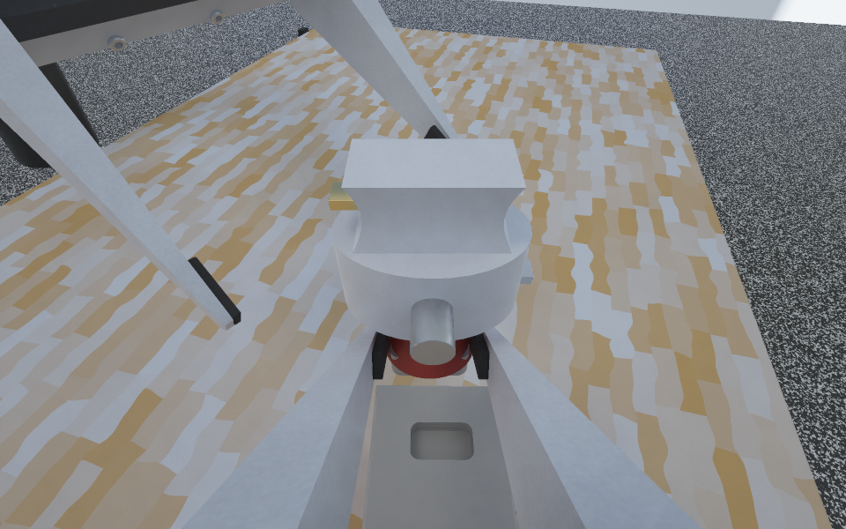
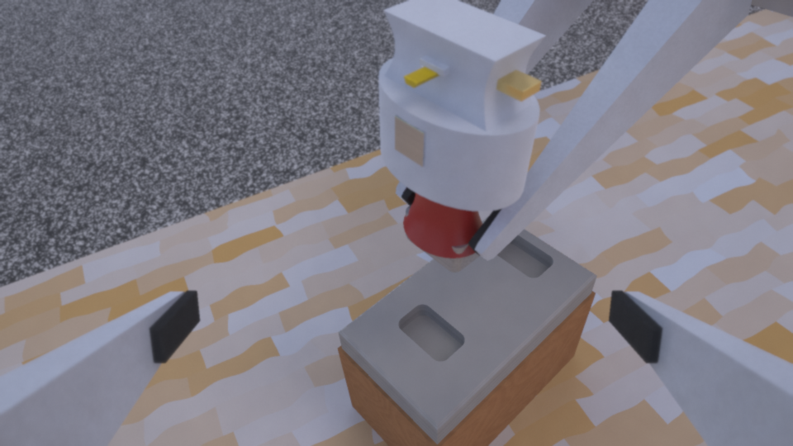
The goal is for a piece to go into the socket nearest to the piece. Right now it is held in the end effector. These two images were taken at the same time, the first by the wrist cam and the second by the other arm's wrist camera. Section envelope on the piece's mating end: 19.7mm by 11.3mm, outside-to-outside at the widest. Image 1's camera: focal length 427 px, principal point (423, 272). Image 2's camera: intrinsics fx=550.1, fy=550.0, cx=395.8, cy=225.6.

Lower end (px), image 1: (429, 357)
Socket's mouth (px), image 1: (441, 440)
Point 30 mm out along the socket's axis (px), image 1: (445, 394)
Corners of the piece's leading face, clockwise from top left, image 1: (395, 341), (462, 341), (465, 375), (393, 375)
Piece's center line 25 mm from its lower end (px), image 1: (430, 299)
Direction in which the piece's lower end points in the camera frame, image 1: [0.00, 0.68, 0.74]
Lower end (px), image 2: (442, 245)
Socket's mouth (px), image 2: (431, 331)
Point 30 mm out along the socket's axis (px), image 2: (430, 276)
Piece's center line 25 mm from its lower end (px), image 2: (448, 171)
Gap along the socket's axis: 4.8 cm
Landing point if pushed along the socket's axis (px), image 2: (442, 341)
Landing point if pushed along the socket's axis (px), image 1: (426, 439)

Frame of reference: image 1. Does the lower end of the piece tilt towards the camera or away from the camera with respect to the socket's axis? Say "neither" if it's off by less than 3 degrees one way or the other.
Away

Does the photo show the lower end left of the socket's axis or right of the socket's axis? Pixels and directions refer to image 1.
Left

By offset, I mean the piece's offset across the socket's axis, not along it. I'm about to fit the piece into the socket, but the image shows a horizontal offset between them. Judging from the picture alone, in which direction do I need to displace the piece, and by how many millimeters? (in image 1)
Right, 5 mm.

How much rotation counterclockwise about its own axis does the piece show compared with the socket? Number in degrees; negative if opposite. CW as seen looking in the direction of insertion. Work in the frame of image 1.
0

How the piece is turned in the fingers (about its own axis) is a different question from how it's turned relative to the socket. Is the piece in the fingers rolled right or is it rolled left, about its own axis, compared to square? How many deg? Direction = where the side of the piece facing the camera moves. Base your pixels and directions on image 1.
0 degrees

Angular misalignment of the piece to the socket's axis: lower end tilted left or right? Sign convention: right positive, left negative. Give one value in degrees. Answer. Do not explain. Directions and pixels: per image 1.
0
